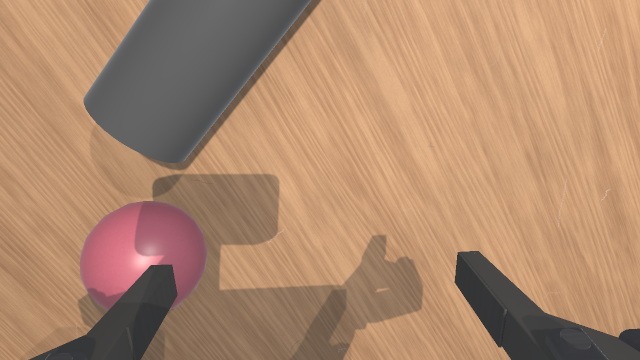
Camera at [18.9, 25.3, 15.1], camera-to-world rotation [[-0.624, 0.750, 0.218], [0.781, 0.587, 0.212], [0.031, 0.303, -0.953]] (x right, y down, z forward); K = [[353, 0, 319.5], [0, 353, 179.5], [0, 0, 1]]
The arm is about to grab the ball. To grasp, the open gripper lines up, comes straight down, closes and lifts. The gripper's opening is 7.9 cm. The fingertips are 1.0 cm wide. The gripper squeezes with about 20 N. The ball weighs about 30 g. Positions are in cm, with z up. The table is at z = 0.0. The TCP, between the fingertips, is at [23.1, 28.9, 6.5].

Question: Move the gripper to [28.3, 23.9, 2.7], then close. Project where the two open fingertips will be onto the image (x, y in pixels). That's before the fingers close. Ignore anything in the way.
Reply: [24, 247] and [231, 239]

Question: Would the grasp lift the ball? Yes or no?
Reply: Yes

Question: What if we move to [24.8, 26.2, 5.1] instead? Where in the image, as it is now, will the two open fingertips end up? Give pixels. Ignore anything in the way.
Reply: [84, 247] and [338, 236]

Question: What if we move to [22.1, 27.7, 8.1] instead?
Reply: [125, 263] and [476, 247]

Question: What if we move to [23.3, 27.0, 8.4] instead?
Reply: [62, 290] and [422, 273]

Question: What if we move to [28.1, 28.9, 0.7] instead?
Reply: [161, 283] and [330, 275]
